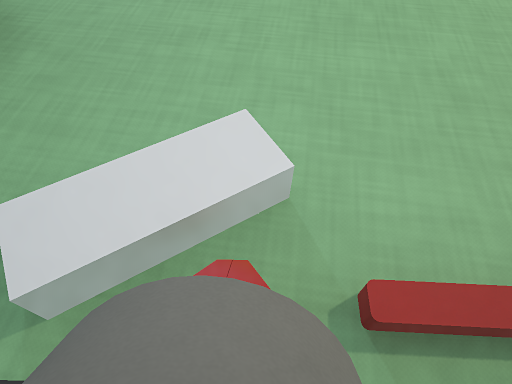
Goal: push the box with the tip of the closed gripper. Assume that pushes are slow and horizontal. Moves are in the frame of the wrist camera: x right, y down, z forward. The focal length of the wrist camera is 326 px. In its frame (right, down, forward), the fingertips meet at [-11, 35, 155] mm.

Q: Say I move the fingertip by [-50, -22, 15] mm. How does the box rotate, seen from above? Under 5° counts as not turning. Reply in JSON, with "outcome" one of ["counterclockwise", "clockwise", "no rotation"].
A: {"outcome": "clockwise"}
